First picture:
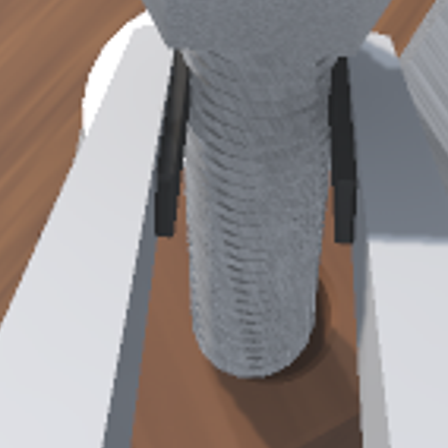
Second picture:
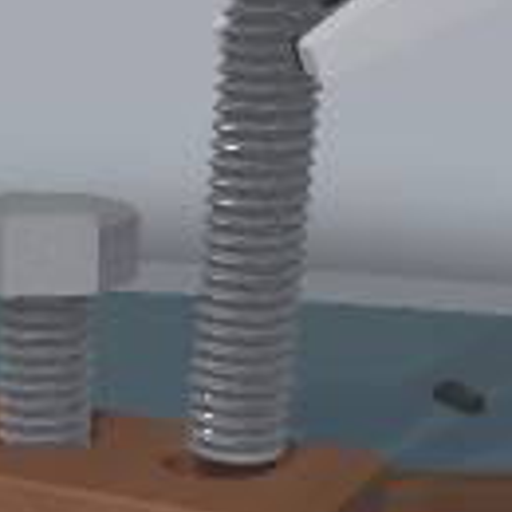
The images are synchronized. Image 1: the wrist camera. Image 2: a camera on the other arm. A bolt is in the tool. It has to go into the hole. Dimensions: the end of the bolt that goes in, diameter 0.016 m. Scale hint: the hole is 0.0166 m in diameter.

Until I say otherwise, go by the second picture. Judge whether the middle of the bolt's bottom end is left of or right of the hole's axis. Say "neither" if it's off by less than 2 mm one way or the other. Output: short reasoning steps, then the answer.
Leading end at (236, 447), hole at (216, 459)
Gap along the axis ≈ 2.3 mm
Pushed straight in, it lands at (235, 461)
Its miss has a component of 18.6 px right
Scale that way ≈ 6.45 px/mm
Offset = 18.6 / 6.45 = 2.9 mm
Answer: right
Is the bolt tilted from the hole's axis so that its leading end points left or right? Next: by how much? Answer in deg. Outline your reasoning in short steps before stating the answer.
Leading end at (236, 447)
50 mm back along its center line: (265, 127)
If it were straight, that would be at (255, 124)
The difference has a component of 10.1 px right
At about 6.9 px/mm, that's 10.1 / 6.9 = 1.5 mm
Its back end leans asin(1.5 / 50) = 2° that way, so its leading end points left
Answer: left, 2°
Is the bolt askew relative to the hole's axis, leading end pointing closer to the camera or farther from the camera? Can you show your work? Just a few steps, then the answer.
If it were straight, the bolt would be seen about 72° from end-on
It's seen about 70° from end-on
Its back end leans 72 - 70 = 2° closer to the camera, so its leading end points farther from the camera
Answer: farther
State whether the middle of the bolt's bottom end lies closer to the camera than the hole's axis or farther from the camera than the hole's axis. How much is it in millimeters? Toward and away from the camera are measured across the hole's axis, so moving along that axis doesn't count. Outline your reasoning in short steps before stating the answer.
The second picture: leading end at (236, 447), hole at (216, 459)
The first picture: leading end at (252, 315), hole at (268, 308)
Let g be the gap along the axis, d the offset away from the second picture's camera, and s the offset to the right in the second picture
s ≈ 2.9 mm
In the second picture it looks 2.0 mm out along the axis: 0.95 g + 0.32 d = 2.0
In the first picture it looks -1.9 mm across the axis (right is positive): 0.86 d - 0.51 s = -1.9
Solving: g = 2.3 mm, d = -0.5 mm
Answer: closer, 0.5 mm
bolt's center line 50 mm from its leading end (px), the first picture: (259, 122)
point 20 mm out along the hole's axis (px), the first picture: (280, 242)
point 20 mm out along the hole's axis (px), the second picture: (223, 334)
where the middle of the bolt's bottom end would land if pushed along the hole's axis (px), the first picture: (251, 322)
